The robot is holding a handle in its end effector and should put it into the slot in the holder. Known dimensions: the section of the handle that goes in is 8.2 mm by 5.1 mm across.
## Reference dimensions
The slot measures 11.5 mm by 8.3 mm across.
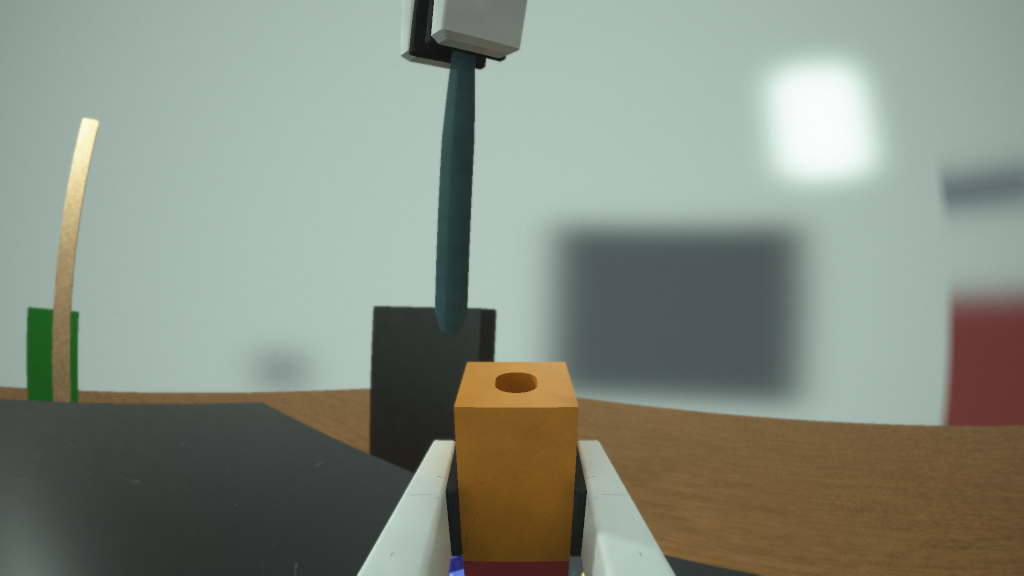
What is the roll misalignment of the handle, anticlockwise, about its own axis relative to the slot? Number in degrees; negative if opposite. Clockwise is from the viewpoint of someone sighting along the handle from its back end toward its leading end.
36
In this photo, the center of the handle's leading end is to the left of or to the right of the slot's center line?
left
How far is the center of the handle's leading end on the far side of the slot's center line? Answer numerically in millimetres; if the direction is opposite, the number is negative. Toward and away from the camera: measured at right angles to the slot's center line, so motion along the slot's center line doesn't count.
5
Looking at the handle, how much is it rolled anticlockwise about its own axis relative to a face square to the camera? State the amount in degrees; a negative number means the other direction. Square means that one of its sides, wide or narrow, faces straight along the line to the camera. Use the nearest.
29
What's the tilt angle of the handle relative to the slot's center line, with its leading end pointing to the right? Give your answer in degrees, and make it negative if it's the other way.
-3
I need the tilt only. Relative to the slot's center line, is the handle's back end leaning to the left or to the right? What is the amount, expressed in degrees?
3 deg right
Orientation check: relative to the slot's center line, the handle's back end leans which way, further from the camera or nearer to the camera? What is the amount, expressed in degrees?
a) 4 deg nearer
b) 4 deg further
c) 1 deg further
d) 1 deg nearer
b
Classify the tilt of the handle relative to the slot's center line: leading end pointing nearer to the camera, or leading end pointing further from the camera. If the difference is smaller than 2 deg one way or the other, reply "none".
nearer
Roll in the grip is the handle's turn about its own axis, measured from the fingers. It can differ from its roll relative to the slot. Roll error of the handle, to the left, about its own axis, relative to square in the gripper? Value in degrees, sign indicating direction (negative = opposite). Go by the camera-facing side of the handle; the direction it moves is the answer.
0
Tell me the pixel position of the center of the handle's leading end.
(450, 331)
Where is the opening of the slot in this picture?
(516, 382)
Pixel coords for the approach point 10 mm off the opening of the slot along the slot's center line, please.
(516, 333)
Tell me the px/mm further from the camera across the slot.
1.8
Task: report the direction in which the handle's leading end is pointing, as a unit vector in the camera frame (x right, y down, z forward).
[-0.04, 1.00, 0.09]
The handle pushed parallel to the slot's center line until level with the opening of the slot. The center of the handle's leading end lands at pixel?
(451, 375)
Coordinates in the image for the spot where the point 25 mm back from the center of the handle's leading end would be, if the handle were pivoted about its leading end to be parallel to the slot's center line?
(447, 206)
